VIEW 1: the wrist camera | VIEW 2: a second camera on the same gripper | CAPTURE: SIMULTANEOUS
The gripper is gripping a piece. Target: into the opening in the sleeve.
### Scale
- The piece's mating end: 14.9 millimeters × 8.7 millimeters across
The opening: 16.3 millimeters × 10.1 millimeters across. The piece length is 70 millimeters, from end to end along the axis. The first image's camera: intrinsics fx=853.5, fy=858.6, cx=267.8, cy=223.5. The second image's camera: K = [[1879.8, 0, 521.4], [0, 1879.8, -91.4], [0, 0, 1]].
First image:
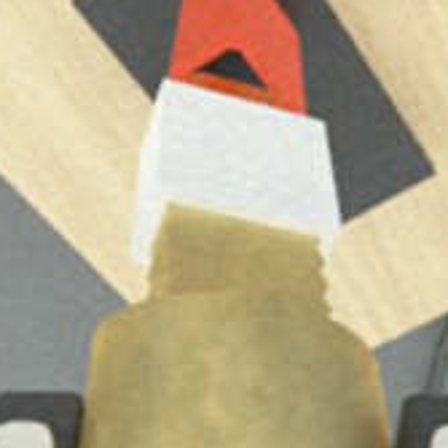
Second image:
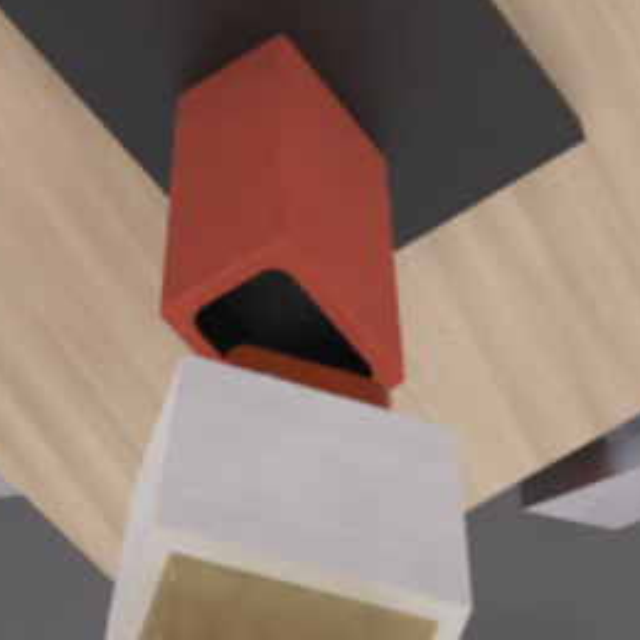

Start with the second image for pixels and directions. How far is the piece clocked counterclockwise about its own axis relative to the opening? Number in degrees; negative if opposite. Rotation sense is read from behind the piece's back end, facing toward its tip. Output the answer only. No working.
+36.8

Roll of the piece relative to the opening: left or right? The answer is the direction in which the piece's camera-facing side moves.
left

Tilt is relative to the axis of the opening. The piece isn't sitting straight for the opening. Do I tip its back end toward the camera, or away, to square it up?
Away

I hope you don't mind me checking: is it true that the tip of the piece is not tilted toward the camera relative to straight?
Yes

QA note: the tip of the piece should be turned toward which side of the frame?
Left

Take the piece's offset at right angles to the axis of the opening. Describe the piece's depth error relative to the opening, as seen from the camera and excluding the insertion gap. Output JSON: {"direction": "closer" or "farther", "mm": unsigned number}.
{"direction": "farther", "mm": 1.9}

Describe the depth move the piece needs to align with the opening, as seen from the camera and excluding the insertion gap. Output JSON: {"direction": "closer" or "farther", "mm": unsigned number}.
{"direction": "closer", "mm": 1.9}
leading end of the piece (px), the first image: [230, 104]
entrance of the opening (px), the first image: [238, 100]
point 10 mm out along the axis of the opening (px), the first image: [237, 131]
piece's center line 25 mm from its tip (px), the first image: [234, 215]
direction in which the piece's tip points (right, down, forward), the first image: [-0.05, -0.68, 0.73]
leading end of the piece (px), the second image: [299, 403]
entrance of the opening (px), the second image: [284, 348]
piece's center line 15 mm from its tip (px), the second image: [293, 506]
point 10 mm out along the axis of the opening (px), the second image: [285, 424]
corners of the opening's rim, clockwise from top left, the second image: [184, 316], [278, 260], [382, 379], [290, 432]
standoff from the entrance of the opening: 5.1 mm
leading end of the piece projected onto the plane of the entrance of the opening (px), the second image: [298, 365]
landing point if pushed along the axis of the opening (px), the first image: [231, 89]

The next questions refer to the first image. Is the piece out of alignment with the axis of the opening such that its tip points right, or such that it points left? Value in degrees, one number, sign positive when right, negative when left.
-2.7
